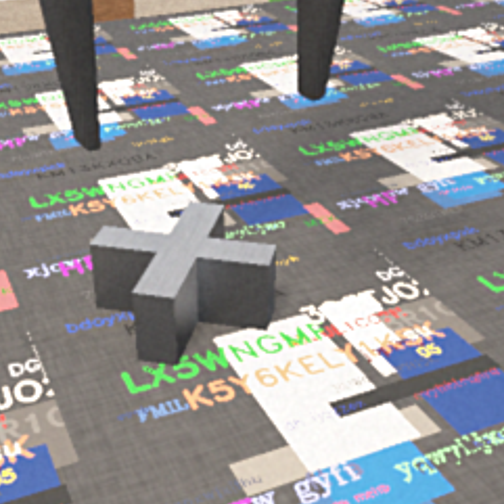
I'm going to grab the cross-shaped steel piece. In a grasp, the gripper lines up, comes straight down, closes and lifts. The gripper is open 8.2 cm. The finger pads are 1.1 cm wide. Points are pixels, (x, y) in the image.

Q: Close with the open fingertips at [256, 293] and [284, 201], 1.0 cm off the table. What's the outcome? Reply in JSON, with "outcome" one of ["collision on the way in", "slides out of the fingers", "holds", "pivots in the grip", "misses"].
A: {"outcome": "collision on the way in"}
